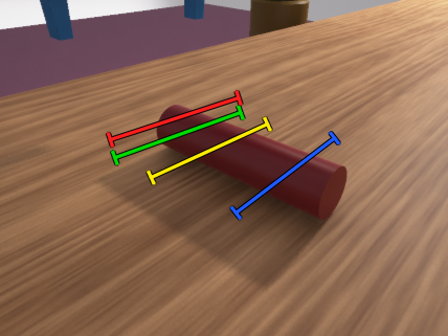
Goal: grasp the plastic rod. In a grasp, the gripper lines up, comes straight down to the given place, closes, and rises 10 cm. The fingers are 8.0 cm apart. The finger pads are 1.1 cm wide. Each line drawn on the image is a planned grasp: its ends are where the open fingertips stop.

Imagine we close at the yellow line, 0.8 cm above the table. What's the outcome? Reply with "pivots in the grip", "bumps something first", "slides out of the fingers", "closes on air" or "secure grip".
secure grip
